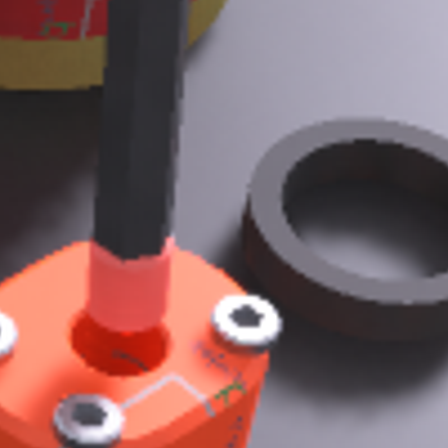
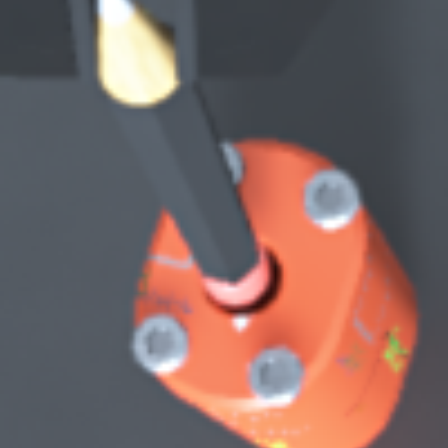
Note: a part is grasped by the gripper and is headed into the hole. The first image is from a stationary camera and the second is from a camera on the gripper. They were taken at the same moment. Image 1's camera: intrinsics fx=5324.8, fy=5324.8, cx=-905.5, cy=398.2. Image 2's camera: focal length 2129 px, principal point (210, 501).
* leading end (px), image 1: (126, 312)
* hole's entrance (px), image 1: (119, 339)
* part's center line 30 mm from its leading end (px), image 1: (143, 77)
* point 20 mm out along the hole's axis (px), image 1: (151, 194)
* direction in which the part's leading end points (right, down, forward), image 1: [0.08, 0.73, 0.68]
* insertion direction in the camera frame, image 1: [-0.01, 0.69, 0.72]
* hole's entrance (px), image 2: (242, 275)
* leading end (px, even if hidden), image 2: (236, 272)
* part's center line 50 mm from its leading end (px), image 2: (188, 166)
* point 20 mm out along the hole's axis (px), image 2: (206, 240)
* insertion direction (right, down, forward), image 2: [0.21, 0.09, 0.97]
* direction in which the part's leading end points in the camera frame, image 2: [0.10, 0.09, 0.99]
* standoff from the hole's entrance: 4 mm
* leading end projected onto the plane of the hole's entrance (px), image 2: (242, 278)
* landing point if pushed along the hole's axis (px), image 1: (120, 337)

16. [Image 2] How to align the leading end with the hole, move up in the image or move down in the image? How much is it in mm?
0 mm

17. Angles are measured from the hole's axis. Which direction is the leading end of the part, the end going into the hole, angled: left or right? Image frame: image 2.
left

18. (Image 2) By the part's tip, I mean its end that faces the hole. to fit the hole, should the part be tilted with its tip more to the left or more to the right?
right

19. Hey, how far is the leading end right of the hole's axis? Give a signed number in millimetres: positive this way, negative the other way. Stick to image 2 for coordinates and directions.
0
